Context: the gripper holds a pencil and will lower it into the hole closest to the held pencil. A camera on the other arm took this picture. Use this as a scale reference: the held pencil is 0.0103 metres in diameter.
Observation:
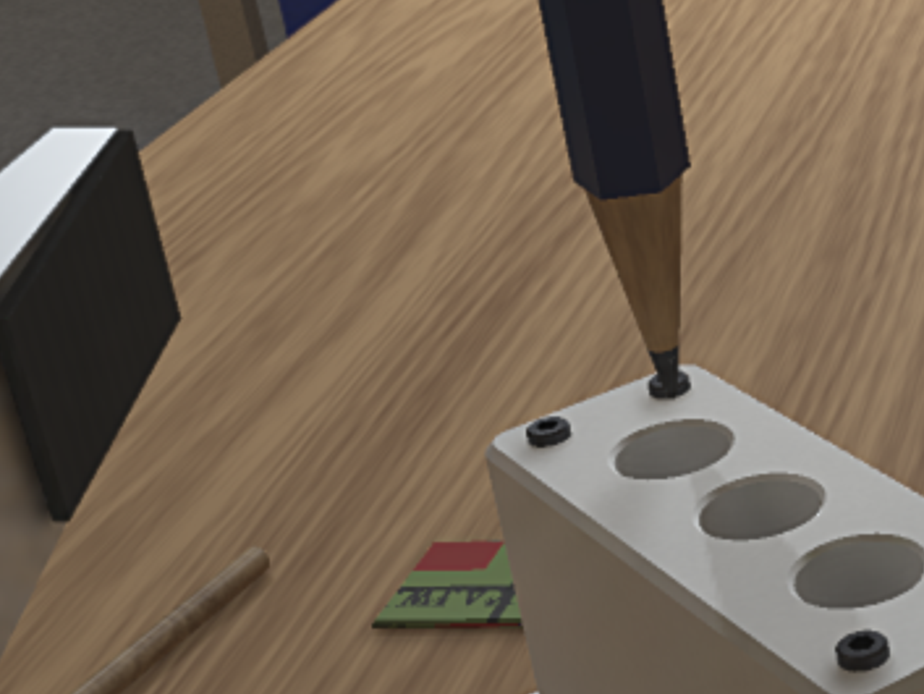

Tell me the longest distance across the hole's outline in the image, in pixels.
118 px
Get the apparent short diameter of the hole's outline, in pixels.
51 px
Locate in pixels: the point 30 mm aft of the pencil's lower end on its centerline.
(619, 102)
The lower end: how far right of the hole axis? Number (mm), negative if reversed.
1
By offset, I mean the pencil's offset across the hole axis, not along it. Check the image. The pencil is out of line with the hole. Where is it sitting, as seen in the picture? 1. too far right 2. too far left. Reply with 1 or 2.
1
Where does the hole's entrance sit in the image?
(671, 448)
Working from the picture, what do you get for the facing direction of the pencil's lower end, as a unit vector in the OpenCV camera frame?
[0.08, 0.88, 0.47]
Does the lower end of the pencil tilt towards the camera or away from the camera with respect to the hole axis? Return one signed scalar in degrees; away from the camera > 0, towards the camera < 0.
6
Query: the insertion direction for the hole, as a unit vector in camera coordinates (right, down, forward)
[0.10, 0.92, 0.38]
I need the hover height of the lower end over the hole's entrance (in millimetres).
4 mm
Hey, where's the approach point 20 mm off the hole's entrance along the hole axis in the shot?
(634, 249)
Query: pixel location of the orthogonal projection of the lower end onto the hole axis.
(664, 412)
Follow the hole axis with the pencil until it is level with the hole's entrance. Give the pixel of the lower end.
(679, 433)
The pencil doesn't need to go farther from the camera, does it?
No, it doesn't.
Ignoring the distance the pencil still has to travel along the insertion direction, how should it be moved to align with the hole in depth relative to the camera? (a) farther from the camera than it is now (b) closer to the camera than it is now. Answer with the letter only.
b
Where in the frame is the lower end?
(672, 396)
